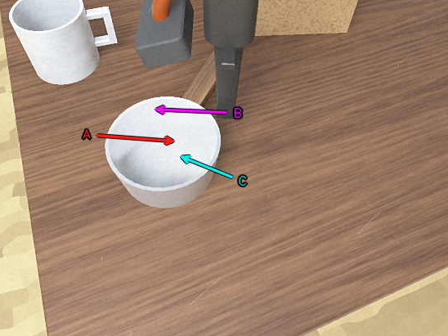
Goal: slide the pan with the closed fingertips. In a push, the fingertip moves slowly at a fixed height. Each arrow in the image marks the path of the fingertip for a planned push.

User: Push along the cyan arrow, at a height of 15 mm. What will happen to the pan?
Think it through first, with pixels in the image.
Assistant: The push goes from [231, 177] to [182, 157].
In the image, it goes mostly left.
The center of mass is at [170, 150].
The push's line passes through the center of mass.
Pushing left, through the center of mass, slides it with almost no turn.
Answer: It slides along with almost no turn.
